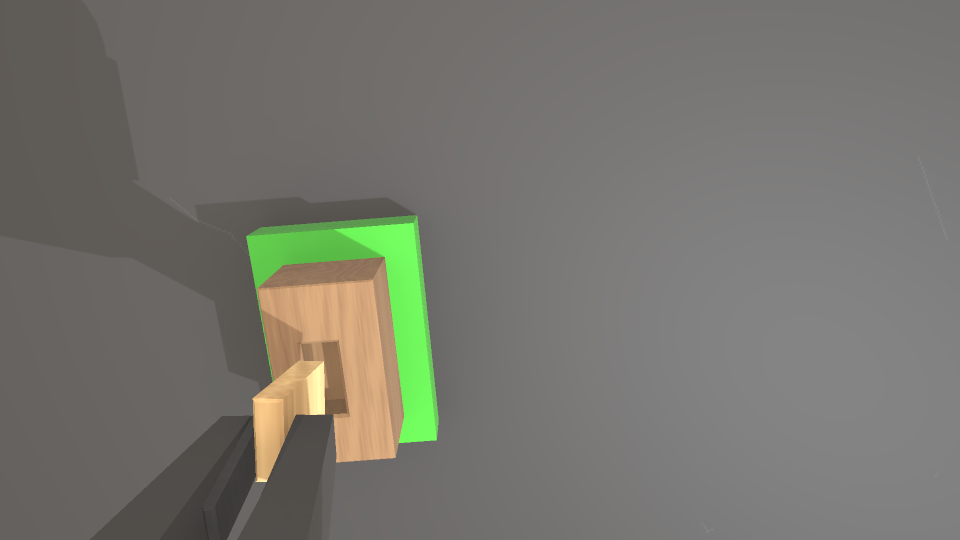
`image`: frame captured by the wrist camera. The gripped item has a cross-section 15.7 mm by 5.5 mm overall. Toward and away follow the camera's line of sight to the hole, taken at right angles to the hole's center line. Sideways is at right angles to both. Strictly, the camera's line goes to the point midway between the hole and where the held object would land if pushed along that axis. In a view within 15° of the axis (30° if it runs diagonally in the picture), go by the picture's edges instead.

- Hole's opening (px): (323, 380)
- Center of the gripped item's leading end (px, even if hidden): (313, 394)
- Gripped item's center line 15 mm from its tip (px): (289, 419)
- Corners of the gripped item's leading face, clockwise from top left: (302, 362), (322, 363), (323, 426), (304, 426)
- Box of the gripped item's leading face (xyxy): [302, 362, 323, 426]
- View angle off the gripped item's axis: 25°
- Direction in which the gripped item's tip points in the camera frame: [0.04, -0.13, 0.99]
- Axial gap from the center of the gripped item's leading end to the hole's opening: 9 mm
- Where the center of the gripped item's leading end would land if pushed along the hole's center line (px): (322, 377)
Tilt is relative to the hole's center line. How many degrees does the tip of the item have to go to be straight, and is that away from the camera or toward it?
6°, toward the camera
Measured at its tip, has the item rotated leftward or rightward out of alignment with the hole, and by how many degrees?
Rightward, 7°
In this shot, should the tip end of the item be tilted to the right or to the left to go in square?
It should be tilted to the left.
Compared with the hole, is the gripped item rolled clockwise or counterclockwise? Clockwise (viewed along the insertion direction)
Clockwise
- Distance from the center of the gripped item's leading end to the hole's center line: 1 mm
